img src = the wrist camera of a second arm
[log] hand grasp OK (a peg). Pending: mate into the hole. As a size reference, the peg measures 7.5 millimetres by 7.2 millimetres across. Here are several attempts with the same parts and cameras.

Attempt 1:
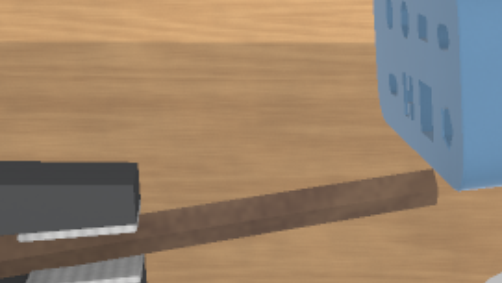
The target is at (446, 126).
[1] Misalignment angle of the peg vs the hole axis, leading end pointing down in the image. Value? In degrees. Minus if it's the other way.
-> -3
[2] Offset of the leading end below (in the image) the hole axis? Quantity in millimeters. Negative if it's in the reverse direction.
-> 11.5
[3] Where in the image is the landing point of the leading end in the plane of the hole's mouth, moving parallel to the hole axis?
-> (447, 183)

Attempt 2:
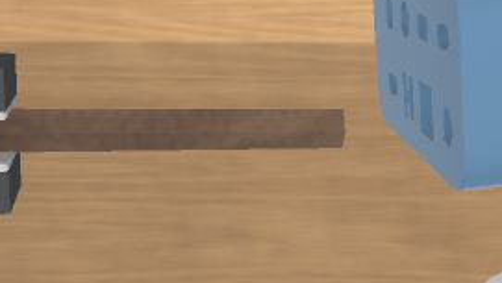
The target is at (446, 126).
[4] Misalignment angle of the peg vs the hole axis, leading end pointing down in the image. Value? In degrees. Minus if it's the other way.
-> 5
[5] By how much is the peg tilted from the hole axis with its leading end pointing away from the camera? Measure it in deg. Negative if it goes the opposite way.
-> 1
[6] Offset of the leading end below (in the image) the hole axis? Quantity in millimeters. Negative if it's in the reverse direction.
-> -1.6
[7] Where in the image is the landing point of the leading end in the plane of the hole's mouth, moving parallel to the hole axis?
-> (446, 118)
